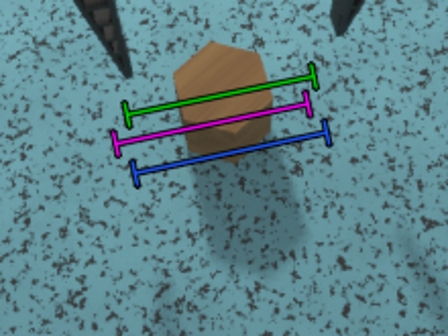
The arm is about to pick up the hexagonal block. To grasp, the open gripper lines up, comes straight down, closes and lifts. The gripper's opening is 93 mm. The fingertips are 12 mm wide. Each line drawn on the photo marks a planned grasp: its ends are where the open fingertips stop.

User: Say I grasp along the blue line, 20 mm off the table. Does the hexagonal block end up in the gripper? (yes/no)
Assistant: no
